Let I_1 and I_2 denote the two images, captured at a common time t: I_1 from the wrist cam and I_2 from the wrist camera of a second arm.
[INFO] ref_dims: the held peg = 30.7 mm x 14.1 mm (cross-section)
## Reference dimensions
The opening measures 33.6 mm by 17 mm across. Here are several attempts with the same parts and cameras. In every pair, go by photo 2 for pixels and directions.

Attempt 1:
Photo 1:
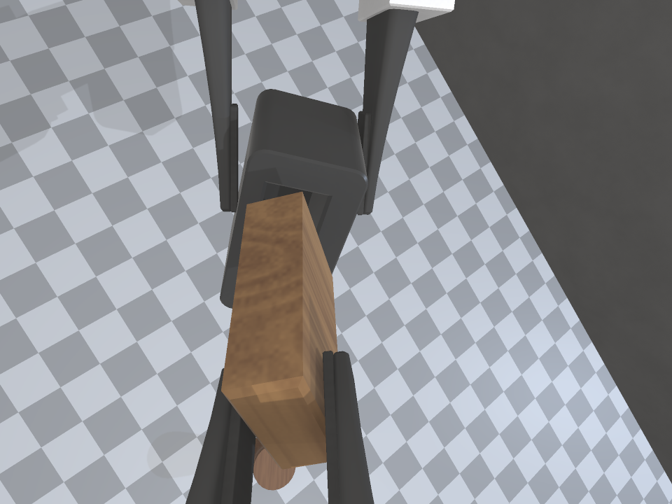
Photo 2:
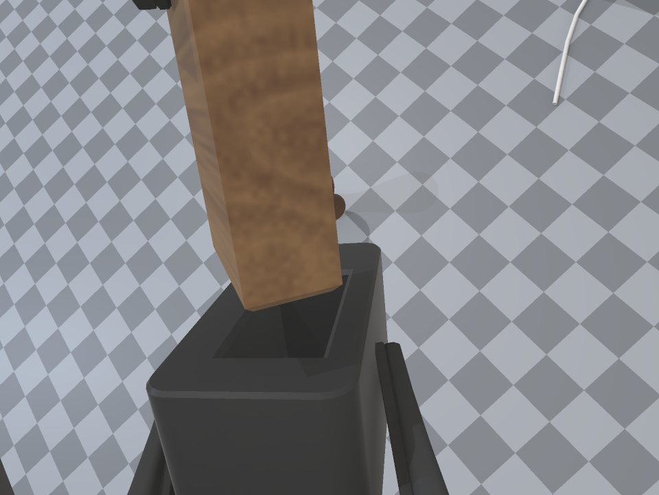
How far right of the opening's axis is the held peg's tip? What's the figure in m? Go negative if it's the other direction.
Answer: -0.003
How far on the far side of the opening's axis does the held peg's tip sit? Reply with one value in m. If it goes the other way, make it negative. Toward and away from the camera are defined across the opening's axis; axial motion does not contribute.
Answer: -0.008
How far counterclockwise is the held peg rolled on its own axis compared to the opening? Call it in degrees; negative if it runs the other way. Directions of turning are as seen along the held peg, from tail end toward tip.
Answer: 30
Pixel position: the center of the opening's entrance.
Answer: (294, 306)
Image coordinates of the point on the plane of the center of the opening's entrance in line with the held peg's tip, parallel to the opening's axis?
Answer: (279, 329)
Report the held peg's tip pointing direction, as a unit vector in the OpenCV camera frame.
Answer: [0.11, 0.94, 0.33]

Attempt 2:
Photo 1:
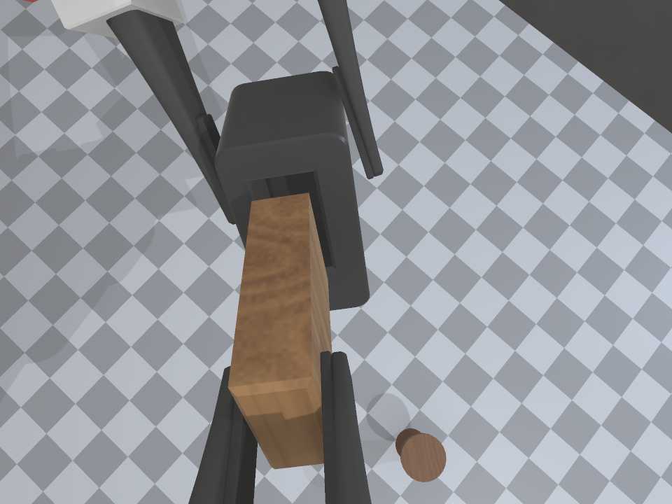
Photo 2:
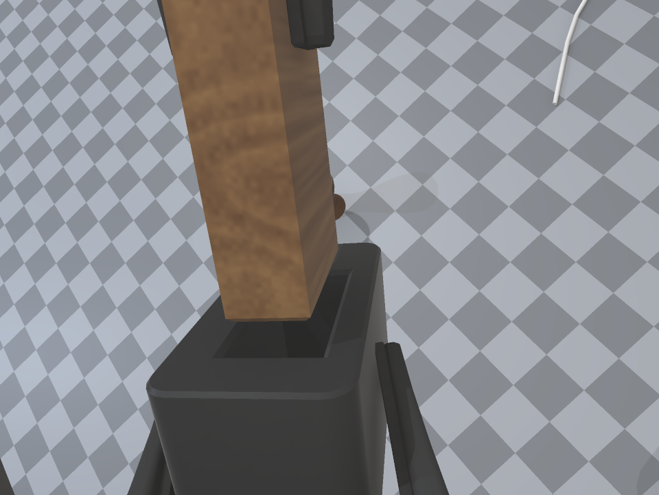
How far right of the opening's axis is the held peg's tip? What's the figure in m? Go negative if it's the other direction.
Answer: 0.000
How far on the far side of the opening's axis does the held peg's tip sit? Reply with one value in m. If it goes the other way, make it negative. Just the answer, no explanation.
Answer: 0.000
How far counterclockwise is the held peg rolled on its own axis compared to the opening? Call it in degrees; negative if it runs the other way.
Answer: 0
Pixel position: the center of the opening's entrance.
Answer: (294, 306)
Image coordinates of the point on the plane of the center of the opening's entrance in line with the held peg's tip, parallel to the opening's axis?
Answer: (294, 306)
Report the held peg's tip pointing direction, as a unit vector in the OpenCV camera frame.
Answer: [0.11, 0.94, 0.33]

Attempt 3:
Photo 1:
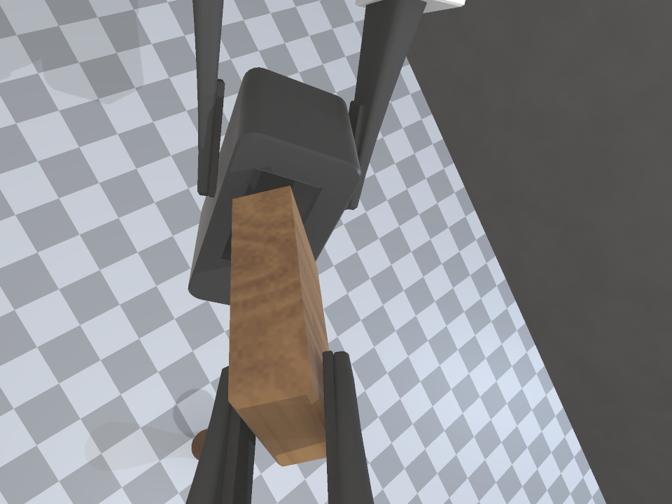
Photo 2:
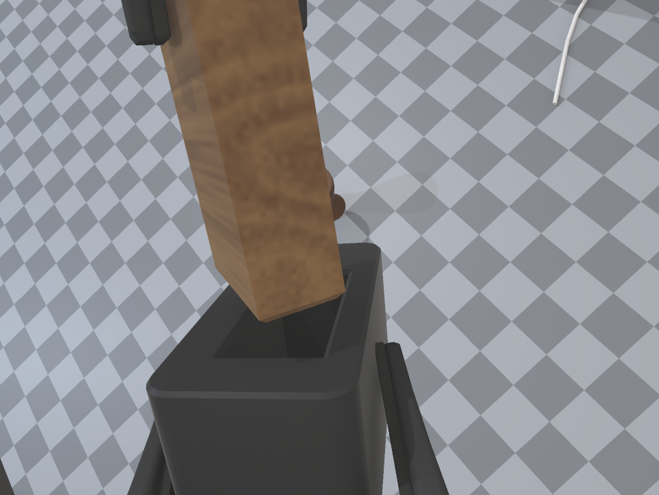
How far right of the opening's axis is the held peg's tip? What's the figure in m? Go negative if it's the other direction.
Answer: -0.003
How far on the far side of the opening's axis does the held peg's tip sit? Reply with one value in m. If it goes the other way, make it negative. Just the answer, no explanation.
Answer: -0.004
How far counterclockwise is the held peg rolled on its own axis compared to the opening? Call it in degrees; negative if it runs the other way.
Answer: 34
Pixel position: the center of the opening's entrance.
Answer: (294, 306)
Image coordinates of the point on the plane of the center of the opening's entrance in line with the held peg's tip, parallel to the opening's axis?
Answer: (278, 318)
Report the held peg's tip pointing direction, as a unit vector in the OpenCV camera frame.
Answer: [0.16, 0.94, 0.30]
